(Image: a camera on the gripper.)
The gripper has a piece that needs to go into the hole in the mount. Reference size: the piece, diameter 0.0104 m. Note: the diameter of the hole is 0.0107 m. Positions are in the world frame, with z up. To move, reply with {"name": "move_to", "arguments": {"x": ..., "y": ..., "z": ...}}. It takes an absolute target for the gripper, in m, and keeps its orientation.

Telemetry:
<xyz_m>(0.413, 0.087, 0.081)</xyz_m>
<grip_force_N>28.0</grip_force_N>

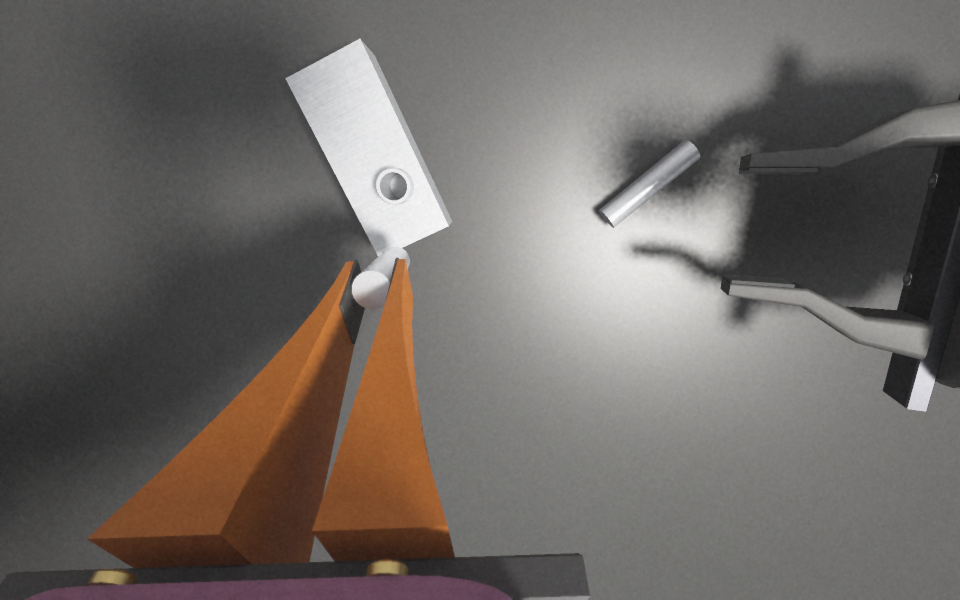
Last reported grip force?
28.0 N
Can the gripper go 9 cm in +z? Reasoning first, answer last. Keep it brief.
Now at (0.413, 0.087, 0.081)
Move by (0.000, 0.000, 0.090)
x: 0.413 + 0.000 = 0.413
y: 0.087 + 0.000 = 0.087
z: 0.081 + 0.090 = 0.171
Answer: {"name": "move_to", "arguments": {"x": 0.413, "y": 0.087, "z": 0.171}}
